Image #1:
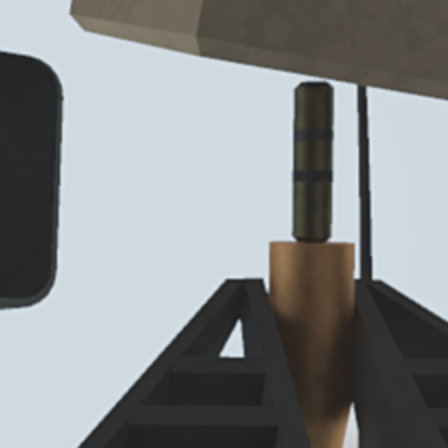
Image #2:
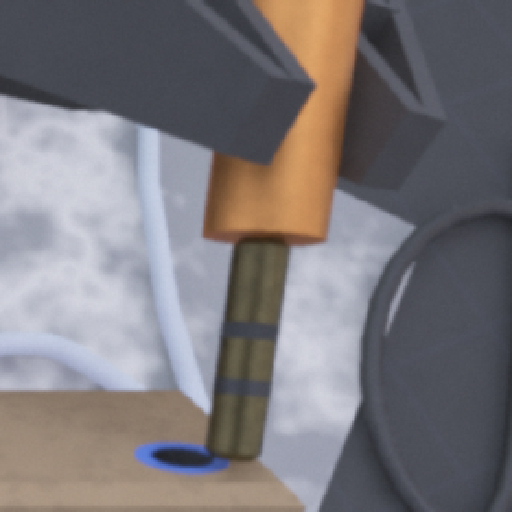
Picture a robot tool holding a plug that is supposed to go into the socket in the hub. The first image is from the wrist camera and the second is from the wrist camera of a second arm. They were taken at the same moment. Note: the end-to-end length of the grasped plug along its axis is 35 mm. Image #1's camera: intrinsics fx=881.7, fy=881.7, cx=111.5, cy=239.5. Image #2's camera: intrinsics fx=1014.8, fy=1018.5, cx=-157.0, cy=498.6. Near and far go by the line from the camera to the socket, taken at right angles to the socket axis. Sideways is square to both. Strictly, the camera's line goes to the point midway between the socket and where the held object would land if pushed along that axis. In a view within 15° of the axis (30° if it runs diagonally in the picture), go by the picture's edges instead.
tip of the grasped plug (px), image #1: [314, 82]
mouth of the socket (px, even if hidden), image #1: [310, 72]
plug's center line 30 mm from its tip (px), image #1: [308, 422]
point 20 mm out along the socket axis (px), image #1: [258, 297]
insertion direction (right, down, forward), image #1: [0.18, -0.96, -0.23]
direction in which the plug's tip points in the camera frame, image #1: [0.01, -1.00, -0.04]
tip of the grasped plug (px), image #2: [231, 459]
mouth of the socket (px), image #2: [181, 457]
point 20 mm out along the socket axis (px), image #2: [223, 144]
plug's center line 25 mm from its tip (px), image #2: [288, 55]
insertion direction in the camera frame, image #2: [0.00, 0.93, 0.38]
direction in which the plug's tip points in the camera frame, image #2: [-0.09, 0.99, 0.14]
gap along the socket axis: 0.8 mm
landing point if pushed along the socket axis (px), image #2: [229, 471]
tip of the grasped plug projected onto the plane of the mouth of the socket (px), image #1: [316, 73]

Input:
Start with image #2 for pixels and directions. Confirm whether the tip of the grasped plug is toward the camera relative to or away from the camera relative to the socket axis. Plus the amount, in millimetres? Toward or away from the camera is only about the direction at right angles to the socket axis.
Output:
toward, 1.6 mm

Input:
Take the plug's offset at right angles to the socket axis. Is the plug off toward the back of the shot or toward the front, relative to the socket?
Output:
Toward the front

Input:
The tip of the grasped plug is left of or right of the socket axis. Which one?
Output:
right

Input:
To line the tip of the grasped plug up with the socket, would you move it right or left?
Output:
left

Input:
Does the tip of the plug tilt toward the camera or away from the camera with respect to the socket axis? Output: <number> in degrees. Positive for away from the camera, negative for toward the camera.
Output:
-15

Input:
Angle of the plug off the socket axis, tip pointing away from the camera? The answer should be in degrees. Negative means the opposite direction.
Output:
-15

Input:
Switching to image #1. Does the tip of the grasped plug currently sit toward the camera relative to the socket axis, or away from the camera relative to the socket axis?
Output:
away

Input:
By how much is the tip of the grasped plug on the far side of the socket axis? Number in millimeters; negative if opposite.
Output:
3.4
